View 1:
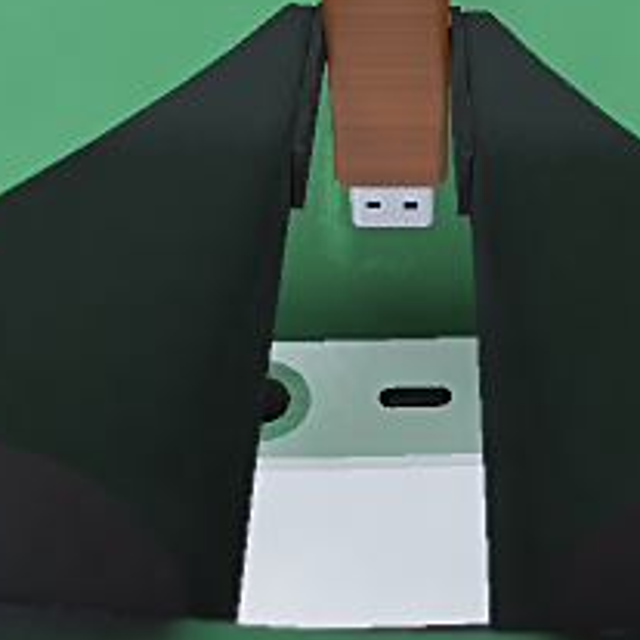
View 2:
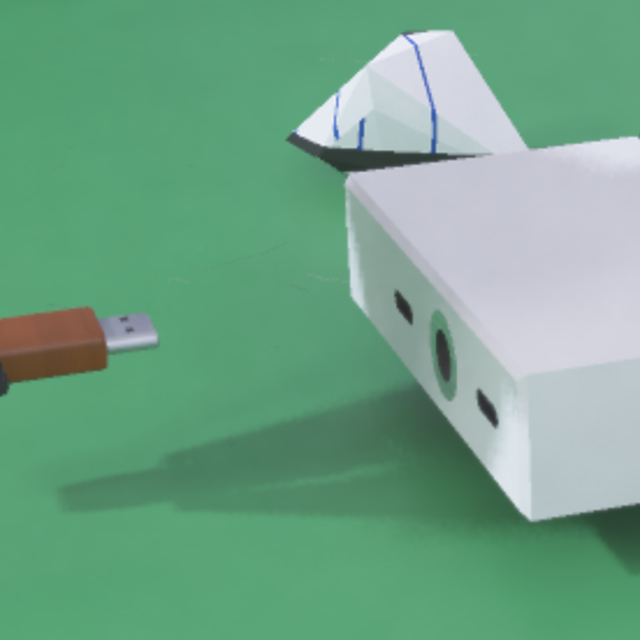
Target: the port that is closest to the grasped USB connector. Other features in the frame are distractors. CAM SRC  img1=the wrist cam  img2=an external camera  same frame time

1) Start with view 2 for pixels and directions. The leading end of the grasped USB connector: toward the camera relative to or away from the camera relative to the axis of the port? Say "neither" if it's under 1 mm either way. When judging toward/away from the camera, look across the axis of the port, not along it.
toward

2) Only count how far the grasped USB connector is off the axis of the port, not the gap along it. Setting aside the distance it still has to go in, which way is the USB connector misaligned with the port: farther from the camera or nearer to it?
Nearer

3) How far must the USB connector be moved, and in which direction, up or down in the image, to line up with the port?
1.7 mm down

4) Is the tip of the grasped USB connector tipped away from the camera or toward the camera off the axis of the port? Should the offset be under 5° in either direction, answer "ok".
ok

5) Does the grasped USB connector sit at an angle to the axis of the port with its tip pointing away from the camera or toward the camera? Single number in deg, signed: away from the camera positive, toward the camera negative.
0

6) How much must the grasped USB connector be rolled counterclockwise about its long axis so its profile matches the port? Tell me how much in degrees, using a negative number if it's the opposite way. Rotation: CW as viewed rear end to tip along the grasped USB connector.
2

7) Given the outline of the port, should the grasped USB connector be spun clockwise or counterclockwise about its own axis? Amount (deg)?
counterclockwise, 2°
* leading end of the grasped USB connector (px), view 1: (392, 218)
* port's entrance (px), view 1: (415, 396)
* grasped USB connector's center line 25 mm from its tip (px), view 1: (387, 21)
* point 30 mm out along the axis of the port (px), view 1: (412, 230)
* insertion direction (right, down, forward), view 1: [0.02, 0.77, 0.64]
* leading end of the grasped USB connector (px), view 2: (152, 329)
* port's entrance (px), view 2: (403, 307)
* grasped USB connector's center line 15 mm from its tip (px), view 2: (38, 346)
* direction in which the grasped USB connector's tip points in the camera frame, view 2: [0.95, -0.17, 0.27]
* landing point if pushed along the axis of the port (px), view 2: (406, 293)
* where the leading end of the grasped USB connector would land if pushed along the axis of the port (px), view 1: (399, 415)

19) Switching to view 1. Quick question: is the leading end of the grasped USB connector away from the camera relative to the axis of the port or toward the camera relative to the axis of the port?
toward

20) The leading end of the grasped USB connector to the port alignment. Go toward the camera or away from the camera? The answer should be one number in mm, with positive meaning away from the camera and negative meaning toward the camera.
2.7
